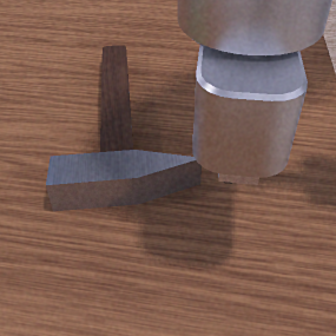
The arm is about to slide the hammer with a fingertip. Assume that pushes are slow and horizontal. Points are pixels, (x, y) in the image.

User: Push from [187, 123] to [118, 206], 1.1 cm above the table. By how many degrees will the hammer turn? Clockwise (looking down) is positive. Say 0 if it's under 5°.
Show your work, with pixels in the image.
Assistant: In the image, it goes mostly down.
The center of mass is at [113, 169].
The push's line passes right of the center of mass.
Pushing down, right of the center of mass, turns it clockwise.
Answer: 51
